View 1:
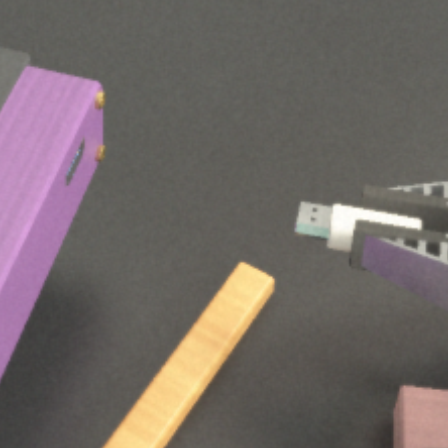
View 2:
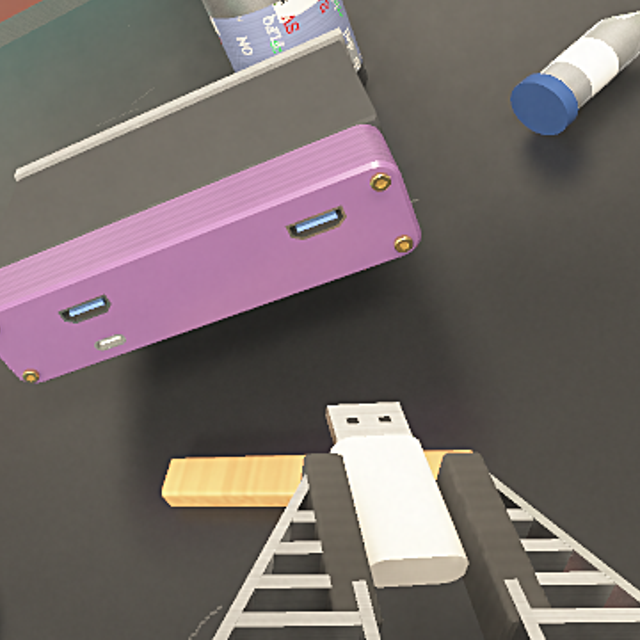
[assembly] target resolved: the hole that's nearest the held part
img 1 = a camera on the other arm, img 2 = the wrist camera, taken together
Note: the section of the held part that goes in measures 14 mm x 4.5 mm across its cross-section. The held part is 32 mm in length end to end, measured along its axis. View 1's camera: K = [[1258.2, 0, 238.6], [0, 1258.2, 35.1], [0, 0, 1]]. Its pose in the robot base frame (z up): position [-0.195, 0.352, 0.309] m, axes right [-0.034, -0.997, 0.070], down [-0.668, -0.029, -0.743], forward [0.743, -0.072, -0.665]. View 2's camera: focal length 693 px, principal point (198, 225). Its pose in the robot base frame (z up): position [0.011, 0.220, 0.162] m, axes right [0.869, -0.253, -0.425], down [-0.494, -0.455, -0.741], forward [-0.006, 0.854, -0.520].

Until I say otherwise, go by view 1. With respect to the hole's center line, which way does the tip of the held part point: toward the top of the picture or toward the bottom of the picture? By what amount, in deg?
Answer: 3.0° down
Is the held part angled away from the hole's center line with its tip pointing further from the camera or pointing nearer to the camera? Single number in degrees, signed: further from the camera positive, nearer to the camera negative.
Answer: -2.5
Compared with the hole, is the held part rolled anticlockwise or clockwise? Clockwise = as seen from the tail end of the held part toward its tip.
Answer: clockwise
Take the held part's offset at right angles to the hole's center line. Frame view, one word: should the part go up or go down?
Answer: up
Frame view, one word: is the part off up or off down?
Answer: down
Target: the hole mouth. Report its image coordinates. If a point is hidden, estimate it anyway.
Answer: (75, 163)
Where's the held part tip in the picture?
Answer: (296, 219)
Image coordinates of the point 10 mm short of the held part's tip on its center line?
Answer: (334, 226)
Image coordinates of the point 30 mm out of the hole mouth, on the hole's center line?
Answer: (181, 188)
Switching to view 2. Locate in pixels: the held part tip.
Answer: (361, 410)
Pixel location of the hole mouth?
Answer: (317, 224)
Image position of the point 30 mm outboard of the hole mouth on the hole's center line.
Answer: (336, 298)
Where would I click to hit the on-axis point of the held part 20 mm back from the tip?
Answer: (392, 501)
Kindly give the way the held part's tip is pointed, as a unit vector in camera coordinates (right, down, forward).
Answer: [-0.07, -0.55, 0.84]
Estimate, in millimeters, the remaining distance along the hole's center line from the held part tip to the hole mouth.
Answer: 62.1 mm
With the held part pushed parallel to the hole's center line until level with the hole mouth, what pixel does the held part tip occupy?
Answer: (314, 227)
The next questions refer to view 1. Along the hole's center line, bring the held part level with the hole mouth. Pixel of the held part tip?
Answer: (74, 167)
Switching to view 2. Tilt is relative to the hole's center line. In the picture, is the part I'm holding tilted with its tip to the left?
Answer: Yes
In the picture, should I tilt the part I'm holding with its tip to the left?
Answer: No
